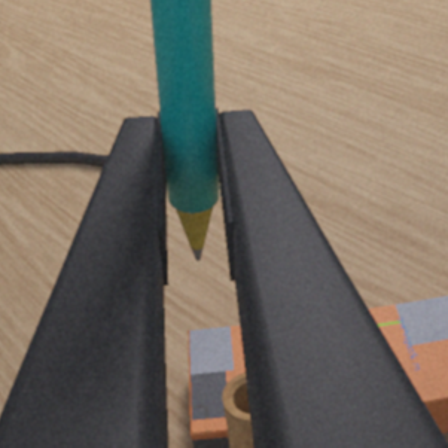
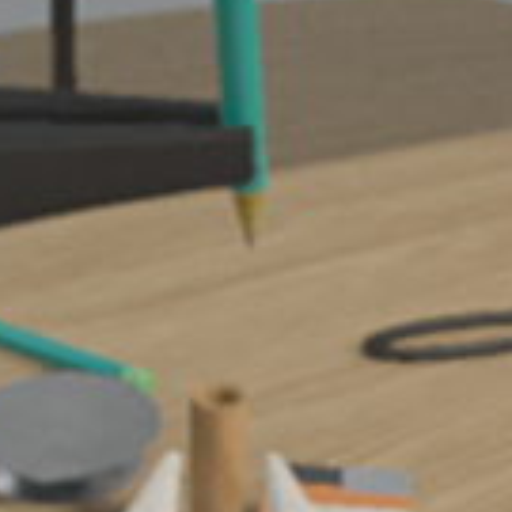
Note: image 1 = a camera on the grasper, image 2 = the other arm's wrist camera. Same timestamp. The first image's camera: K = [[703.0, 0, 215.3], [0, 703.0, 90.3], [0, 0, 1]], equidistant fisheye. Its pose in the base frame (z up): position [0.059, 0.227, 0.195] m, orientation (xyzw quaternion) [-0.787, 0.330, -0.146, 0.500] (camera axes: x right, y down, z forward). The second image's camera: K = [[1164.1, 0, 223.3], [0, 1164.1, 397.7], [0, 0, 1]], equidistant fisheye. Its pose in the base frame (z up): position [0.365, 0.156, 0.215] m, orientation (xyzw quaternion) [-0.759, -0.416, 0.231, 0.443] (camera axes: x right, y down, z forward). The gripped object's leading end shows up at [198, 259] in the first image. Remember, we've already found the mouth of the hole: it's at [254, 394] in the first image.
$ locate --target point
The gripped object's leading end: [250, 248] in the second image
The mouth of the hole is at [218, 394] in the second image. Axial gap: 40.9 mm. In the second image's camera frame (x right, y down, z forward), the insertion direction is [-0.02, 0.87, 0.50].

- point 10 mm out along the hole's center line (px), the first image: [251, 369]
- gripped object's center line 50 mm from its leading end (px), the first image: [184, 59]
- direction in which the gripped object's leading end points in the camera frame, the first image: [0.03, 0.85, 0.53]
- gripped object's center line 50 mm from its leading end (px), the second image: [238, 71]
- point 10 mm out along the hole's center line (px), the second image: [219, 363]
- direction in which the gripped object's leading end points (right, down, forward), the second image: [0.07, 0.84, 0.54]
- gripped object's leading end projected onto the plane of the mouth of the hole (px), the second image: [246, 380]
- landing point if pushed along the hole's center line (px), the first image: [216, 377]
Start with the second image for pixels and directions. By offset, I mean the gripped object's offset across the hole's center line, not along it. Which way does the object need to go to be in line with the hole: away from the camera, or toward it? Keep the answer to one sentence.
It needs to go toward the camera.
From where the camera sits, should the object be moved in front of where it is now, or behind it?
in front
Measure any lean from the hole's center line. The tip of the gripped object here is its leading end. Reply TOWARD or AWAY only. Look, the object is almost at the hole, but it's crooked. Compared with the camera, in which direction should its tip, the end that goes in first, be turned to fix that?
TOWARD
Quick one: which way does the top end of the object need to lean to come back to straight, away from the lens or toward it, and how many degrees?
Away from the lens, 3.1°
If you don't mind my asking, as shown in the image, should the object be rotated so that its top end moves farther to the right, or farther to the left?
Its top end should move 5.1° farther to the right.
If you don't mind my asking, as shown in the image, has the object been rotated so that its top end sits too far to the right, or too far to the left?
Its top end sits 5.1° too far to the left.
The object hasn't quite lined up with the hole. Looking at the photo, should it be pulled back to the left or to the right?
It should be pulled back to the left.
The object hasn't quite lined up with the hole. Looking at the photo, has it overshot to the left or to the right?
It has overshot to the right.
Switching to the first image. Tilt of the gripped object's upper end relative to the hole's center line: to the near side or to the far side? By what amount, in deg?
near side, 4.9°
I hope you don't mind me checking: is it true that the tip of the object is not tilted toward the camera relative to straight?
Yes
